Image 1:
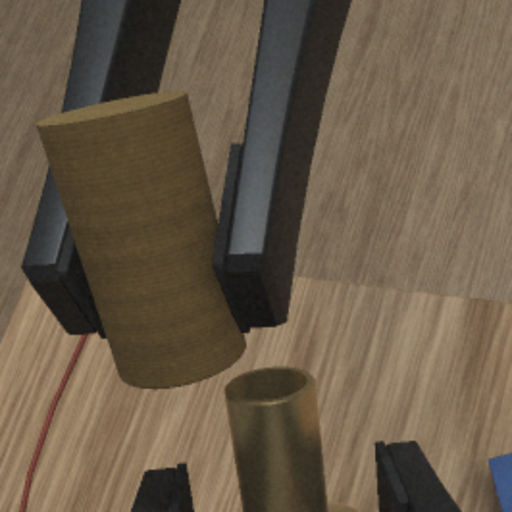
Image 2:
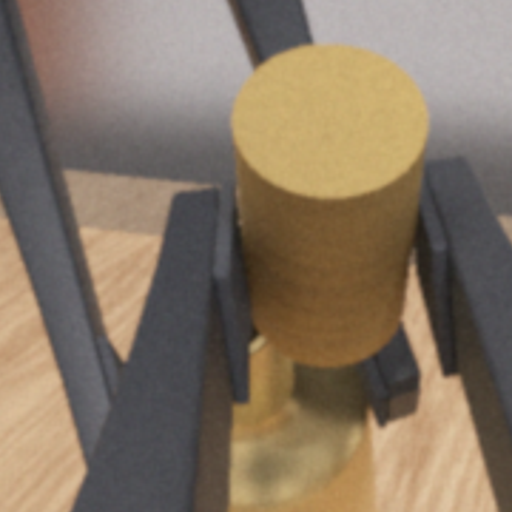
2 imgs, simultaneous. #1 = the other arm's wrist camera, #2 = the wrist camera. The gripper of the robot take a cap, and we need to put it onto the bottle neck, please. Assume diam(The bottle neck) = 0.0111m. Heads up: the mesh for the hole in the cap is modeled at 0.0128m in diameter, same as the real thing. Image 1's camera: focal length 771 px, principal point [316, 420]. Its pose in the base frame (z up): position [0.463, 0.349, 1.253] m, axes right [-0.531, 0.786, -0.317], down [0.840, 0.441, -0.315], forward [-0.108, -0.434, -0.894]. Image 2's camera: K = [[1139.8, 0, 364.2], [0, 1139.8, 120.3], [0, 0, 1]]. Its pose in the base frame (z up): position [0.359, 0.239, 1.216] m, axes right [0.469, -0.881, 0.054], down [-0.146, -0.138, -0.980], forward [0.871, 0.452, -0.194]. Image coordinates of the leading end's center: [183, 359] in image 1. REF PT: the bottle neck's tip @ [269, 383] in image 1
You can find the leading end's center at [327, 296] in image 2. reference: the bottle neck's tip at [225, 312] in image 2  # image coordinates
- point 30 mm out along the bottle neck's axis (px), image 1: [236, 119]
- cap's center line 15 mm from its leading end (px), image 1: [149, 240]
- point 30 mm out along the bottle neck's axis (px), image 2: [177, 159]
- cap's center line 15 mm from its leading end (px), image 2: [328, 214]
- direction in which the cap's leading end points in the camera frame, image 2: [-0.03, 0.62, 0.79]
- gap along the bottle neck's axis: 3.1 mm
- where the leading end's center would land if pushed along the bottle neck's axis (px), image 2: [329, 309]
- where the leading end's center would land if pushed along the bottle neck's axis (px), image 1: [187, 382]
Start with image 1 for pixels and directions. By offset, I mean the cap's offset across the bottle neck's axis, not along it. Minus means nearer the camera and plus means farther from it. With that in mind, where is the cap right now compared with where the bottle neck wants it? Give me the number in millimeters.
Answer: +4.2 mm
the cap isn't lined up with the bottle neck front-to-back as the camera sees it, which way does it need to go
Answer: forward, toward the camera
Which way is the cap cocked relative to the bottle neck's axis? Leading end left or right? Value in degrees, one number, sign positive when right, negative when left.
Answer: 5
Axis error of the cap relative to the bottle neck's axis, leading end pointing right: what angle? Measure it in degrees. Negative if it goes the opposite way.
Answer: 5
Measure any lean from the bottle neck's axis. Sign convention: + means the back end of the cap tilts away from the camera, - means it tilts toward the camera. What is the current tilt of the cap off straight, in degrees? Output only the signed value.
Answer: -3
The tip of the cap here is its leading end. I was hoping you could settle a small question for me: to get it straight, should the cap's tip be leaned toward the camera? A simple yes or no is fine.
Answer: Yes
